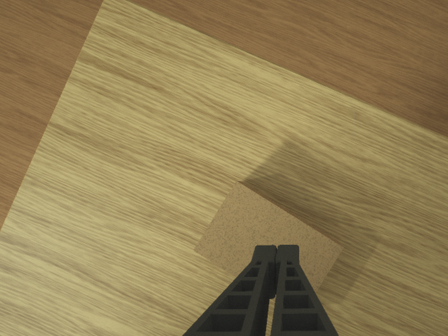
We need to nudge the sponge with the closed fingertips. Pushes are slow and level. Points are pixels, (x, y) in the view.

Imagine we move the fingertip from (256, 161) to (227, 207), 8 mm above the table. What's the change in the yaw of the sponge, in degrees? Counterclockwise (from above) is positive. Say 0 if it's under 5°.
28
